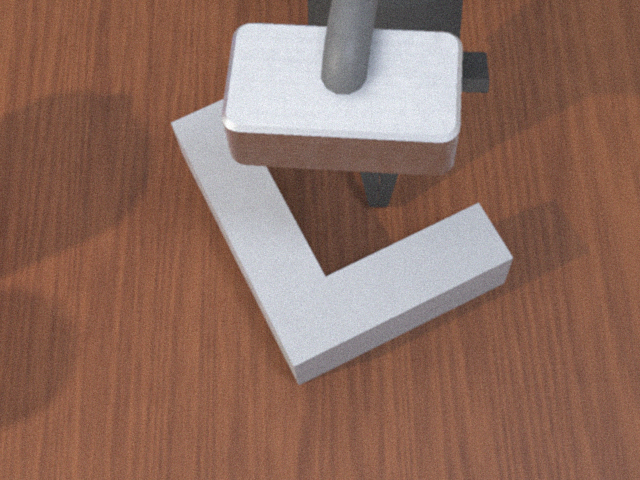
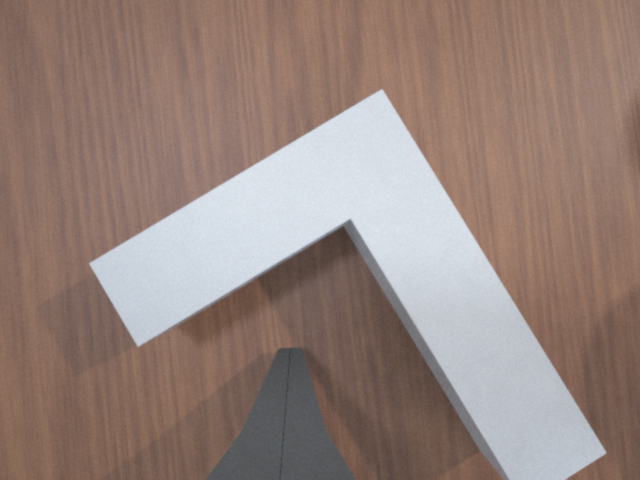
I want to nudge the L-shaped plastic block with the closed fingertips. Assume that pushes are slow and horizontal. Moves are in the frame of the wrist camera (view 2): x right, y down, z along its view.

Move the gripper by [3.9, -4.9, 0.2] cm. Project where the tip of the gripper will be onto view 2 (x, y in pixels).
[398, 214]

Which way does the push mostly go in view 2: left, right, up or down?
up

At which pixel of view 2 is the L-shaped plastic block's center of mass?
[361, 271]

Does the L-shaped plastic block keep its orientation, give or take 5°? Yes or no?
Yes

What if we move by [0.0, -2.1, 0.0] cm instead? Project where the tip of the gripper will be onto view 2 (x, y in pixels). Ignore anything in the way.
[290, 293]
